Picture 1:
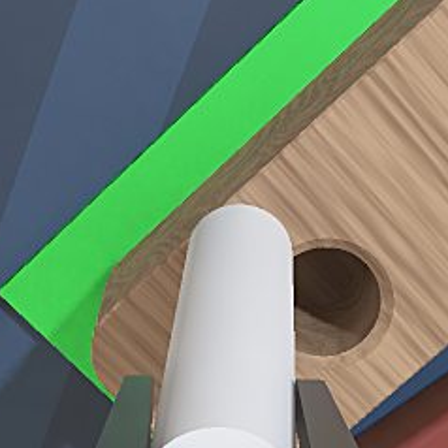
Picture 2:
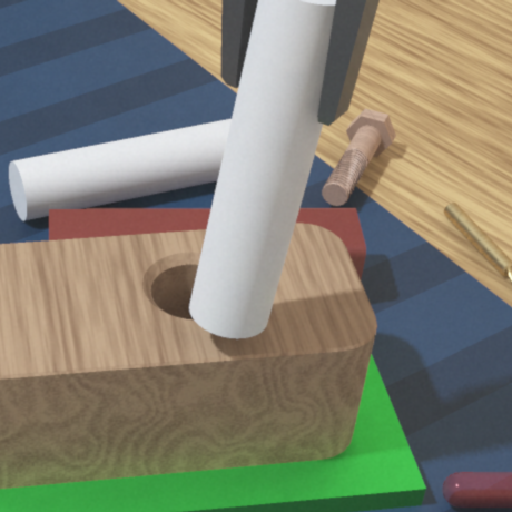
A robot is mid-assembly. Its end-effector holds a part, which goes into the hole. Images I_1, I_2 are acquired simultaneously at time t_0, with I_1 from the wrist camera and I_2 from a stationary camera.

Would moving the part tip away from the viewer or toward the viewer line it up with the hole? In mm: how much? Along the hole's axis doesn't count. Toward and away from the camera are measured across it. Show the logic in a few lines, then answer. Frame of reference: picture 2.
Picture 2: tip at (228, 313), hole at (194, 285)
Picture 1: tip at (240, 254), hole at (325, 305)
Let g be the gap along the axis, d the offset away from picture 2's camera, and s the offset to the right in picture 2
s ≈ 7.8 mm
In picture 2 it looks -5.2 mm out along the axis: 0.77 g + 0.64 d - 0.01 s = -5.2
In picture 1 it looks -12.2 mm out along the axis: 0.3 g + 0.94 d + 0.15 s = -12.2
Solving: g = 7.0 mm, d = -16.5 mm
Final answer: away, 16.5 mm
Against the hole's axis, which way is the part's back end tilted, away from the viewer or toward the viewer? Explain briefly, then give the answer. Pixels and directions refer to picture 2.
If it were straight, the part would be seen about 49° from end-on
It's seen about 54° from end-on
Its back end leans 54 - 49 = 5° away from the viewer, so its tip points toward the viewer
Final answer: away
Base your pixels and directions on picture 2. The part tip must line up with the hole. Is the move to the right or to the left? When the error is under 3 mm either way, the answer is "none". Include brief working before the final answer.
Tip at (228, 313), hole at (194, 285)
Gap along the axis ≈ 7.0 mm
Pushed straight in, it lands at (225, 337)
Its miss has a component of 36.0 px to the right
Scale that way ≈ 4.59 px/mm
Offset = 36.0 / 4.59 = 7.8 mm
Final answer: left
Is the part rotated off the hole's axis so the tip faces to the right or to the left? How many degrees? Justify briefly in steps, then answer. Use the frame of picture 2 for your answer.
Tip at (228, 313)
50 mm back along its center line: (282, 100)
If it were straight, that would be at (252, 106)
The difference has a component of 29.5 px to the right
At about 5.47 px/mm, that's 29.5 / 5.47 = 5.4 mm
Its back end leans asin(5.4 / 50) = 6° that way, so its tip points to the left
Final answer: left, 6°
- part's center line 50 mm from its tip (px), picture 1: (228, 398)
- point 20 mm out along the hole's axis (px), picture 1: (338, 343)
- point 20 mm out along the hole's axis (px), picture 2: (201, 212)
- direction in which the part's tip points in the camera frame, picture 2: [-0.13, 0.73, 0.67]
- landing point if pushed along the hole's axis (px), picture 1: (238, 243)
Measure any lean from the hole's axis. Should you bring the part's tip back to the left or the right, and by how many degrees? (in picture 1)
The left, 5°
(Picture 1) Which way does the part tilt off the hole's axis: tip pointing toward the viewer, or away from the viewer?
toward
